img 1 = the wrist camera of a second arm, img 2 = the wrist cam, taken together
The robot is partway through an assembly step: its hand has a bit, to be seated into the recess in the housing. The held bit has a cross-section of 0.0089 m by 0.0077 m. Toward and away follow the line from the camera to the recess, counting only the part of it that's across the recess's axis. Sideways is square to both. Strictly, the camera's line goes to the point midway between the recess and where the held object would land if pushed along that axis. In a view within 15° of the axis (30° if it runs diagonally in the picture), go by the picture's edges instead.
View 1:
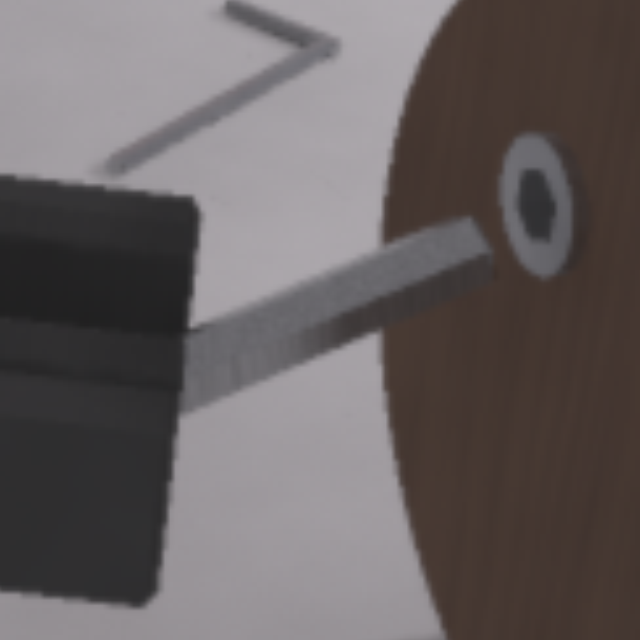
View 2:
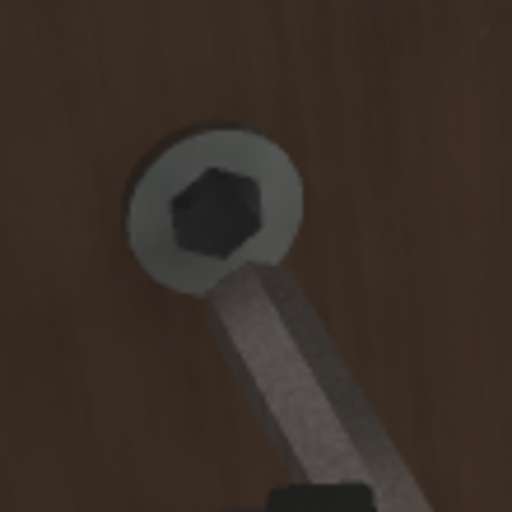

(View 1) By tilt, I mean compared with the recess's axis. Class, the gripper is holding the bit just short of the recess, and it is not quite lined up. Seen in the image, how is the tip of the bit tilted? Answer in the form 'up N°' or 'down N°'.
up 15°
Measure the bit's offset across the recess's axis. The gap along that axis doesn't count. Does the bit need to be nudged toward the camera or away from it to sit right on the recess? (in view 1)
Toward it
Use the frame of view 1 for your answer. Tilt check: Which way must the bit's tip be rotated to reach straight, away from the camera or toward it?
The tip must be rotated 8° away from the camera.
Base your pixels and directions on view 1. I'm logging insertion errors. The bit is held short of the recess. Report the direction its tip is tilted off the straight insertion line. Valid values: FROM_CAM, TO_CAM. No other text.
TO_CAM
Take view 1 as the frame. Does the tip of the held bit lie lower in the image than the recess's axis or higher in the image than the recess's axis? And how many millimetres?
lower, 4 mm
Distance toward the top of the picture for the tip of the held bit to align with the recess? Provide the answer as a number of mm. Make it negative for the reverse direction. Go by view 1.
4
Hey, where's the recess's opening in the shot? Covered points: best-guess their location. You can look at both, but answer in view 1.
(535, 205)
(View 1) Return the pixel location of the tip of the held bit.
(479, 246)
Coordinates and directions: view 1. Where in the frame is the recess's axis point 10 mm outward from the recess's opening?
(458, 214)
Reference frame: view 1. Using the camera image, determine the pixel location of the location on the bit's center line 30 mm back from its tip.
(243, 347)
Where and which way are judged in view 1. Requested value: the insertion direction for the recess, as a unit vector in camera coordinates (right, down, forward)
[0.93, -0.06, 0.37]
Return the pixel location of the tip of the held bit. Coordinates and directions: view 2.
(245, 292)
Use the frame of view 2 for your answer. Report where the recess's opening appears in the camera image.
(217, 214)
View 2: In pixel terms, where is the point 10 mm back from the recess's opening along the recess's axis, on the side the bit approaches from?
(254, 263)
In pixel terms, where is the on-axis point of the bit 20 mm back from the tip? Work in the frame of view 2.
(336, 453)
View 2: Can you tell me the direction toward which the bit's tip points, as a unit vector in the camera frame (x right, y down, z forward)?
[-0.47, -0.70, 0.53]
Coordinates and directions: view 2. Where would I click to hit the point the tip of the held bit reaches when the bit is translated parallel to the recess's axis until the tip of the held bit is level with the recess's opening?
(222, 260)
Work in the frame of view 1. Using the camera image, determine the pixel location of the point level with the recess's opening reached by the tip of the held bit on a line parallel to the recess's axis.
(528, 240)
